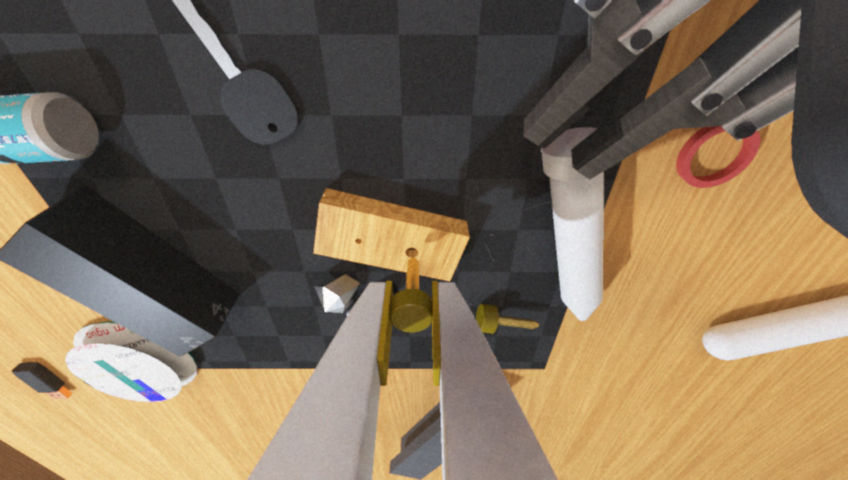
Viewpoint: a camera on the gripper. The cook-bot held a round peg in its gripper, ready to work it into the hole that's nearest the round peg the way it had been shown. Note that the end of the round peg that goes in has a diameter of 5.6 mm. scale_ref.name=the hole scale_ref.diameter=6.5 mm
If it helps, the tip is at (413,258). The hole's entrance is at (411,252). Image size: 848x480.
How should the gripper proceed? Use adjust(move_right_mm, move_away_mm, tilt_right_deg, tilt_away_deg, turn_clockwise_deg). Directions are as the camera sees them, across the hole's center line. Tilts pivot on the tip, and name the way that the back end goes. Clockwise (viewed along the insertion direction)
adjust(-0.9, 2.3, 0, 0, 0)

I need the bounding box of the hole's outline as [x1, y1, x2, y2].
[405, 247, 418, 257]

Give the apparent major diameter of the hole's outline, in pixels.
13

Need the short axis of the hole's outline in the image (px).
10

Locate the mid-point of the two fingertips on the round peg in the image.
(412,294)

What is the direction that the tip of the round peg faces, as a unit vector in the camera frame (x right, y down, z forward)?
[0.00, -0.61, 0.80]

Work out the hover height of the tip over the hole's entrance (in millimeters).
7

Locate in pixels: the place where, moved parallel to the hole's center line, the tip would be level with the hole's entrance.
(413,249)
